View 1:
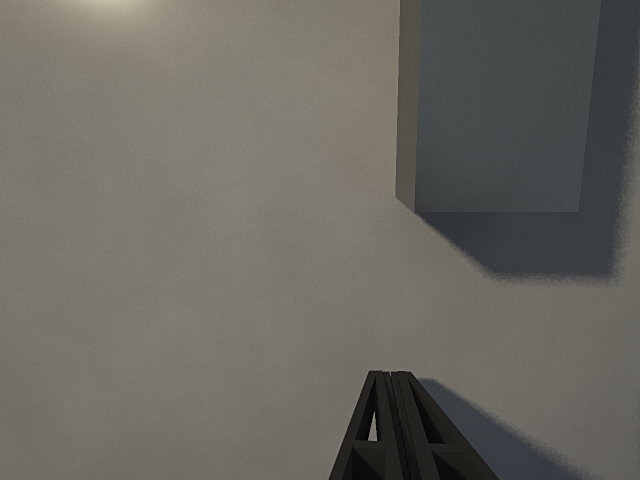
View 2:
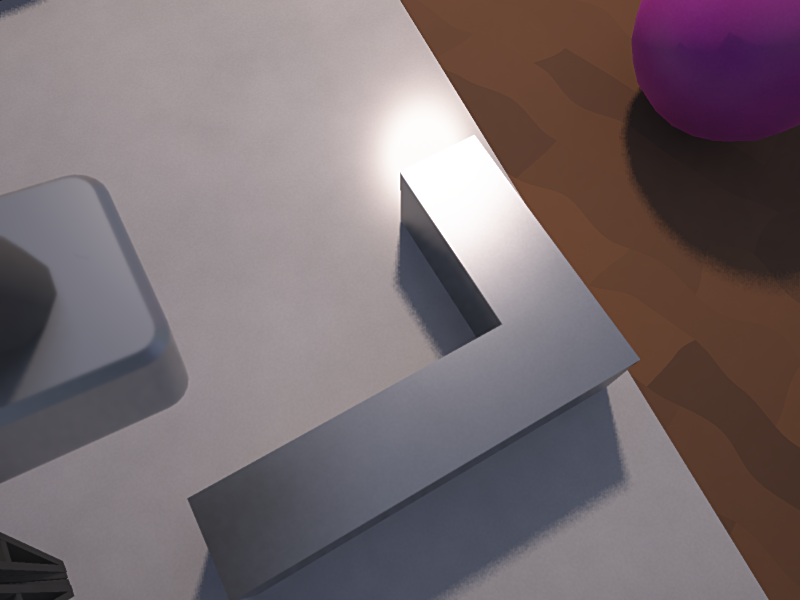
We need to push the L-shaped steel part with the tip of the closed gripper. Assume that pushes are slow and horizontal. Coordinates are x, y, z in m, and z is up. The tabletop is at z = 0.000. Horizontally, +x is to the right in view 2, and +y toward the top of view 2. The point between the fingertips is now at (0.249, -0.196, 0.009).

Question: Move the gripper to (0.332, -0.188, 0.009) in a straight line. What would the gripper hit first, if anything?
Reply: The L-shaped steel part
